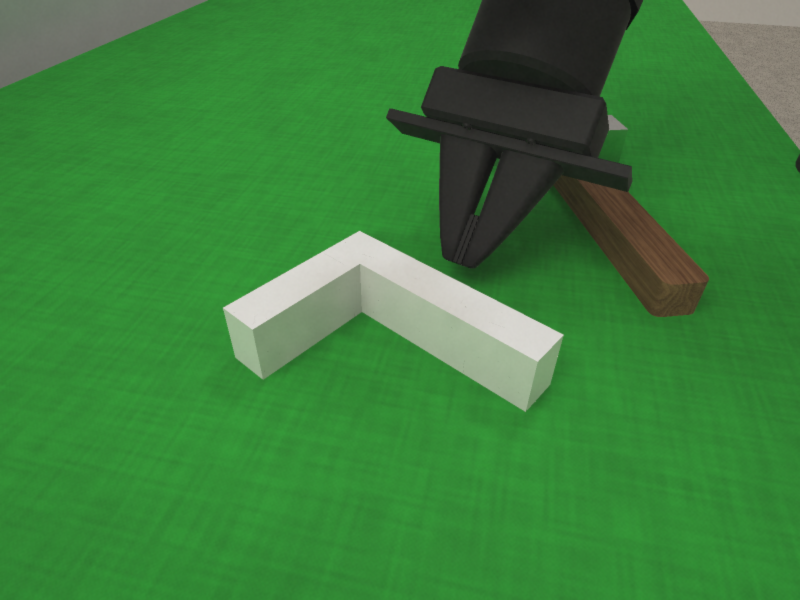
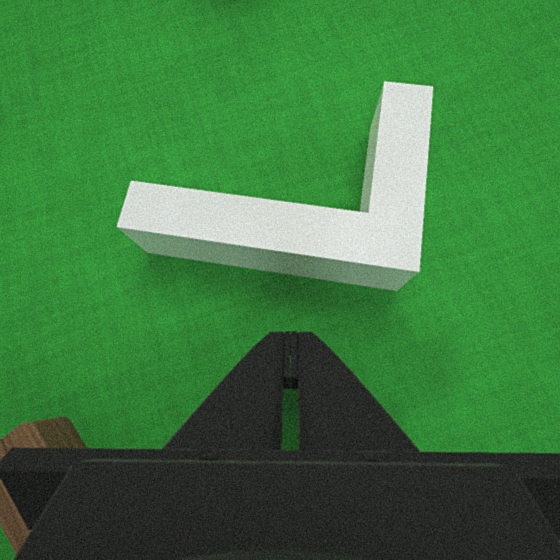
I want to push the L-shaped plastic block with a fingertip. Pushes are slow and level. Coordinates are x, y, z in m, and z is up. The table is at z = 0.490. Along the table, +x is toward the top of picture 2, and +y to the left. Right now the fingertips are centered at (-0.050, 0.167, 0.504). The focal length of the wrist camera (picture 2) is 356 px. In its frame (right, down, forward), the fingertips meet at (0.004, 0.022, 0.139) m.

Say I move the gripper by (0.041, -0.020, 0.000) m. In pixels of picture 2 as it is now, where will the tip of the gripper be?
(337, 236)

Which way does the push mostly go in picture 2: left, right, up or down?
up

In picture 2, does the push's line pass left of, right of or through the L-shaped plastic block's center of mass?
Right of it

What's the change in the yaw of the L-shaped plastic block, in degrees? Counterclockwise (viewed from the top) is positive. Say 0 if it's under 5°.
12

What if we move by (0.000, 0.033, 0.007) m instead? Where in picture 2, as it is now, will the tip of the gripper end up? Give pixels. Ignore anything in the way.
(202, 334)

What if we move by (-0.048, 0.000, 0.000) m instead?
(292, 472)
